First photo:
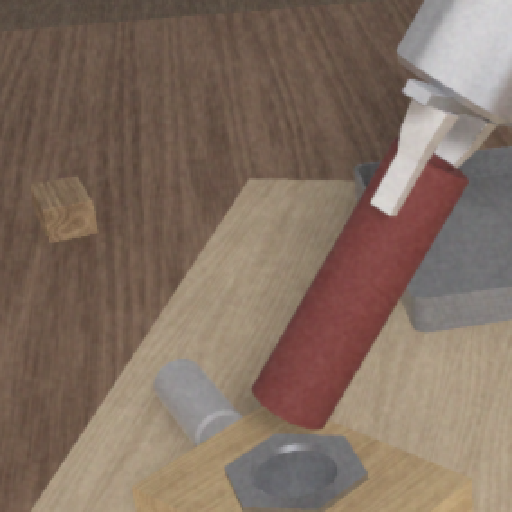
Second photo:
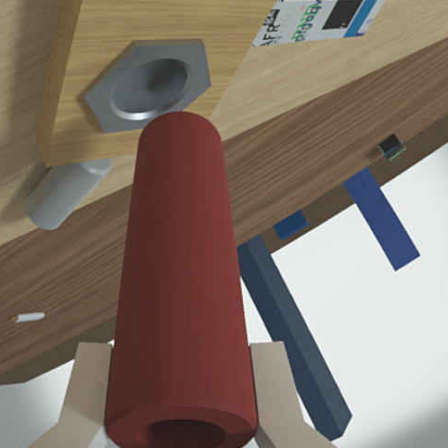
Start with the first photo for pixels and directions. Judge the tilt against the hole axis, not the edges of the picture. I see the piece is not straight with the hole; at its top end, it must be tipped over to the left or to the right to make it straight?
It must be tipped to the left.

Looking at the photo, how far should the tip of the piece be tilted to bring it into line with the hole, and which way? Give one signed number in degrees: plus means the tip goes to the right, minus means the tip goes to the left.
34°

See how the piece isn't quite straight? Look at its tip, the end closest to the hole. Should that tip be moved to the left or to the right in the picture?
Right

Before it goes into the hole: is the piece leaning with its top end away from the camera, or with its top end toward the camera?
away

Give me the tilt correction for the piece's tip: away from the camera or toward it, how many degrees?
Away from the camera, 7°
